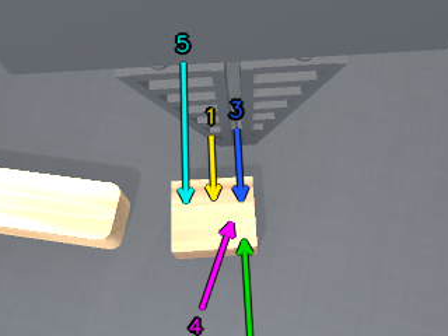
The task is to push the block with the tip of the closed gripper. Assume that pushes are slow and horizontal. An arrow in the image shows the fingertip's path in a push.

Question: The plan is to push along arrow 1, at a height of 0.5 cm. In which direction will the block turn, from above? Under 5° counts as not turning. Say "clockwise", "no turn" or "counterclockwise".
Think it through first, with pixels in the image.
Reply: The push goes from (211, 137) to (213, 197).
In the image, it goes mostly down.
The center of mass is at (214, 217).
The push's line passes through the center of mass.
Pushing down, through the center of mass, slides it with almost no turn.
Answer: no turn
